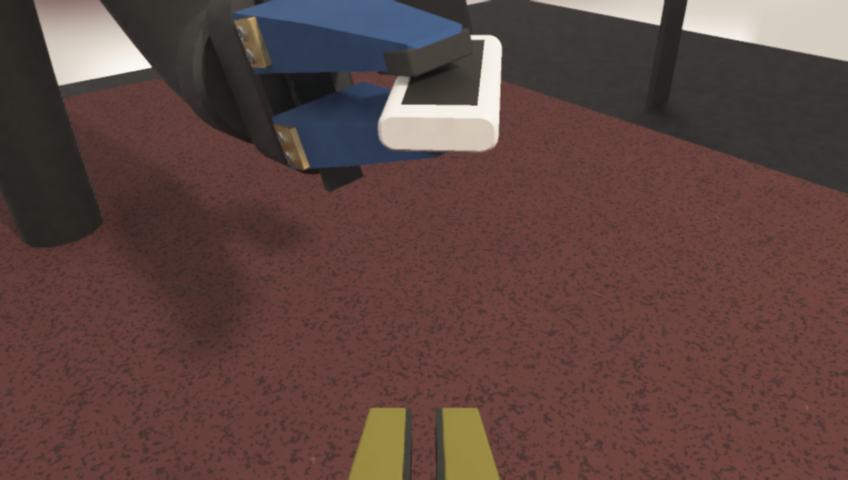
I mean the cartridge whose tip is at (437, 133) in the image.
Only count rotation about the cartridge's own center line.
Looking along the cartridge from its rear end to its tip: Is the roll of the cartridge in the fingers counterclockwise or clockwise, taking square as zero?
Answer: Counterclockwise
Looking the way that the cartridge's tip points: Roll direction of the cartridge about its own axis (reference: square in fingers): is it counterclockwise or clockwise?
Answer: Counterclockwise
